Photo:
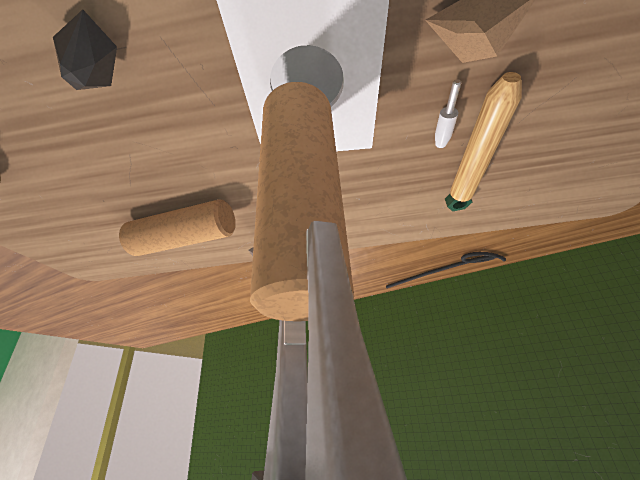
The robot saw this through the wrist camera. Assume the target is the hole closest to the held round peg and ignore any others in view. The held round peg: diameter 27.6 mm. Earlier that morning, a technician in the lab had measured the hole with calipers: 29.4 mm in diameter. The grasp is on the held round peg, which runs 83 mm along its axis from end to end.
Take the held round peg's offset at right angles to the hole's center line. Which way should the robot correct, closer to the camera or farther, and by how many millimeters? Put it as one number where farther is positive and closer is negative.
-7 mm

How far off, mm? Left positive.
4 mm

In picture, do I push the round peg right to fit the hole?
Yes

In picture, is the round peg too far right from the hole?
No

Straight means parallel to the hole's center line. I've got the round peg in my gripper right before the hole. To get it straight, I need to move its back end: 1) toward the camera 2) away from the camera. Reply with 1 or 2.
2

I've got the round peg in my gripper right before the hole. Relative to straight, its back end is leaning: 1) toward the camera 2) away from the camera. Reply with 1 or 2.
1

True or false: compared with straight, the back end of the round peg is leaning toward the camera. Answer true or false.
true
